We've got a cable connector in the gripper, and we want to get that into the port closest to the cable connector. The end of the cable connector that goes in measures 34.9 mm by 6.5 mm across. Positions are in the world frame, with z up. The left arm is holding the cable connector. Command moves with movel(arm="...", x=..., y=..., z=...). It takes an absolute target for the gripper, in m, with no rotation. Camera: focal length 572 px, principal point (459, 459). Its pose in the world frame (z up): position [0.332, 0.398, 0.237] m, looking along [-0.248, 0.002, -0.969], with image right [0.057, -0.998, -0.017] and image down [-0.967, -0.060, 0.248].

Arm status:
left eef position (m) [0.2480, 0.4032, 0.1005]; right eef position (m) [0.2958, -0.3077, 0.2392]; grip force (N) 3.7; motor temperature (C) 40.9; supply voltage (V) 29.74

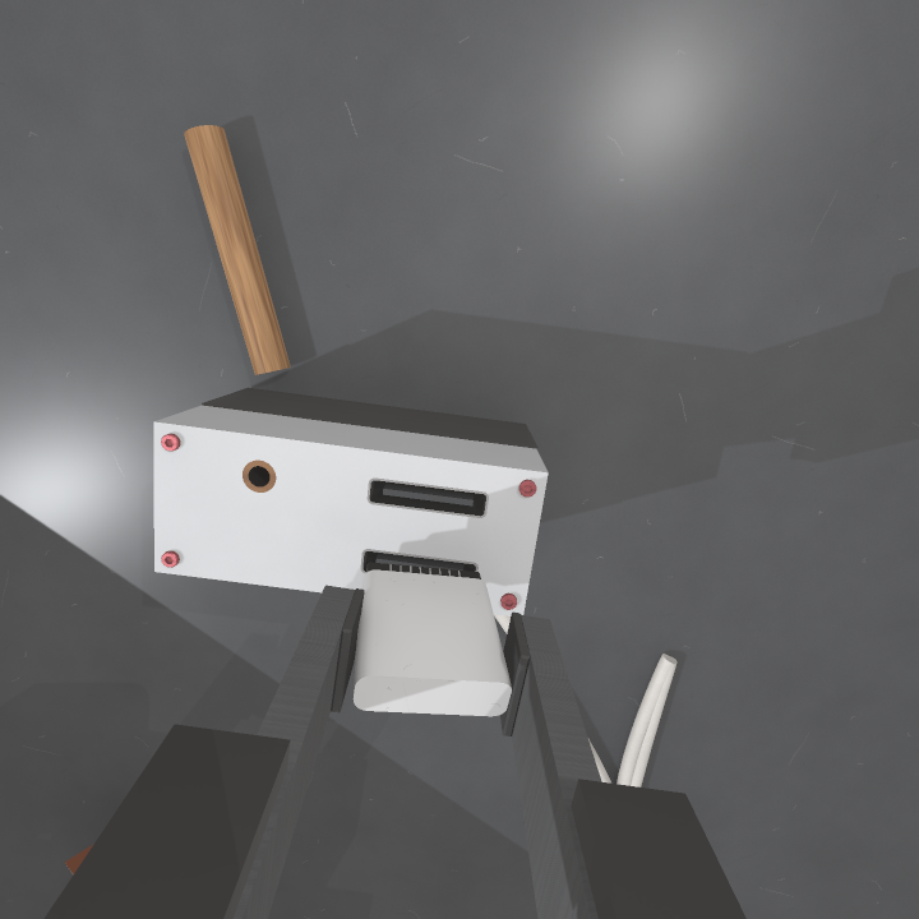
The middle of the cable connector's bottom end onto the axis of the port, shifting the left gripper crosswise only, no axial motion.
movel(arm="left", x=0.2480, y=0.4048, z=0.1005)

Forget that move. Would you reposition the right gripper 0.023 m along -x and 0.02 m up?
movel(arm="right", x=0.2728, y=-0.3077, z=0.2592)
